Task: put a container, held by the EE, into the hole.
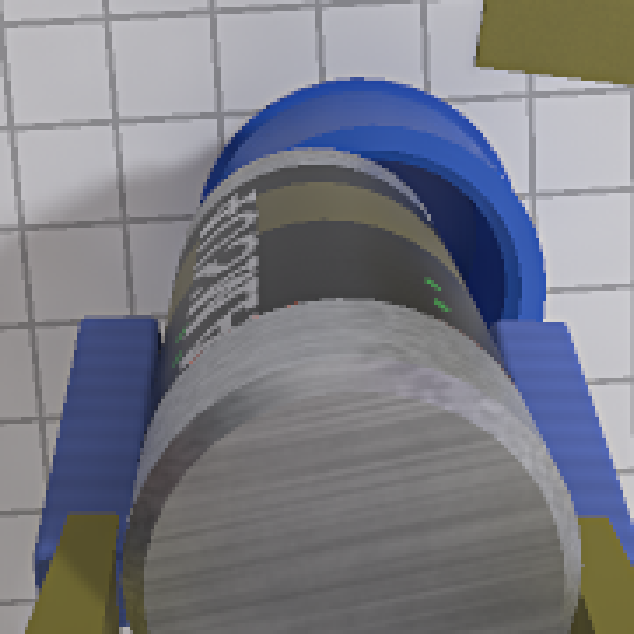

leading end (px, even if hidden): (310, 273)
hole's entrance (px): (373, 294)
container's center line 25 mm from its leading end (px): (320, 343)
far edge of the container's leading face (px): (334, 381)
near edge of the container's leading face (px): (286, 160)
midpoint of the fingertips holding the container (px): (323, 351)
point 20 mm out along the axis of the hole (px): (388, 348)
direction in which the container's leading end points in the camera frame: [-0.02, -0.17, 0.99]
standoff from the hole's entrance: 9.3 mm
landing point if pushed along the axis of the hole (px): (307, 251)
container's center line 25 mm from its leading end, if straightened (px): (320, 344)

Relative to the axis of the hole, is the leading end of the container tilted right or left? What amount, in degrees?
0°

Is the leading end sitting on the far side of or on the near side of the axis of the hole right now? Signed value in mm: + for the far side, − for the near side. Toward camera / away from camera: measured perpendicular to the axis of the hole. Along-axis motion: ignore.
-9.1

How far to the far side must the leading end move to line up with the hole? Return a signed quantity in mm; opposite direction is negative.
9.1
